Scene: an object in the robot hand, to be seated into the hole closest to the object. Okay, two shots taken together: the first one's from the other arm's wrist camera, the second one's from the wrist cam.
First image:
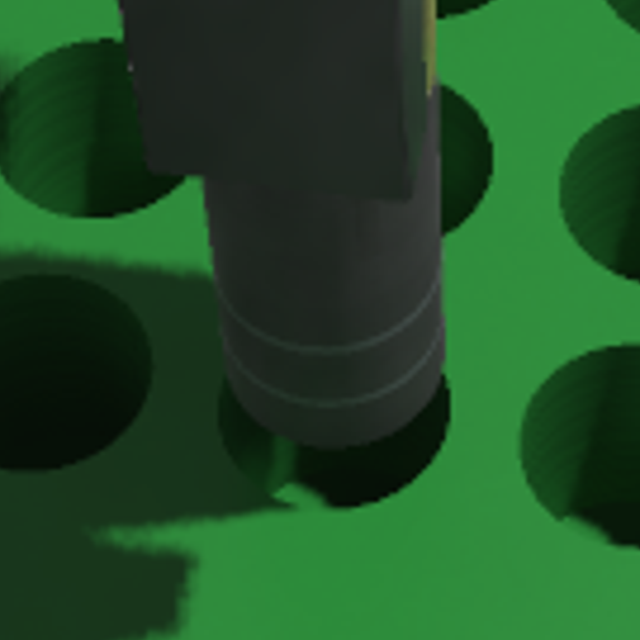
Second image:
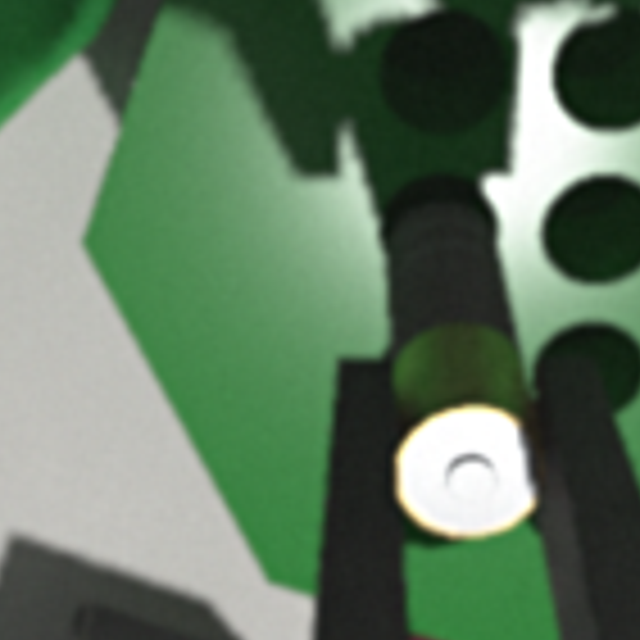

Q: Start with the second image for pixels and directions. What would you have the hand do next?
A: It's lined up and straight, so slide it straight in.
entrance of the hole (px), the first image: (334, 407)
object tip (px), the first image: (335, 355)
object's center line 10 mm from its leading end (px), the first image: (328, 271)
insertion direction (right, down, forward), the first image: [0.02, 0.56, 0.82]
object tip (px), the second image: (442, 256)
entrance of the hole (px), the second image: (439, 231)
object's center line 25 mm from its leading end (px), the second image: (454, 352)
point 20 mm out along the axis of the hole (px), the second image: (448, 302)
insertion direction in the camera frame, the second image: [0.00, -0.53, 0.85]
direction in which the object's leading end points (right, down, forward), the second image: [0.00, -0.53, 0.85]
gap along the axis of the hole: 6.7 mm
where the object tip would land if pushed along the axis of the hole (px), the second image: (439, 234)
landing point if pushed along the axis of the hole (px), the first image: (339, 408)
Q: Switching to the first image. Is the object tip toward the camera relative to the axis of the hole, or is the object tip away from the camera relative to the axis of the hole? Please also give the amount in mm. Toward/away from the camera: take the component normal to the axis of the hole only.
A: 0.1 mm toward
